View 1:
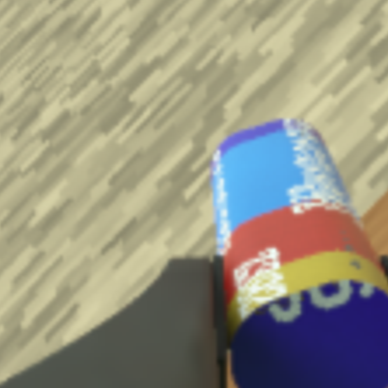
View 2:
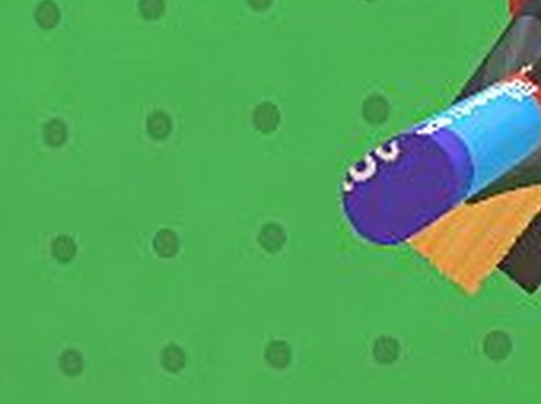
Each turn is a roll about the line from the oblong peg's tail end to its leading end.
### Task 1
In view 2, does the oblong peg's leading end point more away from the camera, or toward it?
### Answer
toward

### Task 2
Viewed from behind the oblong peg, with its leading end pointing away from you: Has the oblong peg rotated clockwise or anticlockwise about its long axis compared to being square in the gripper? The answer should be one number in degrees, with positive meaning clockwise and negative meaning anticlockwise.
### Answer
-17.4

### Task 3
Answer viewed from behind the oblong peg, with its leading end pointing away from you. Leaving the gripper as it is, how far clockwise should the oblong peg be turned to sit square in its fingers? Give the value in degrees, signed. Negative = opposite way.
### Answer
17.4

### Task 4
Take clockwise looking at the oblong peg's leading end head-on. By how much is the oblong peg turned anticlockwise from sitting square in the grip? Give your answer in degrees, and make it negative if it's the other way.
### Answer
-17.4
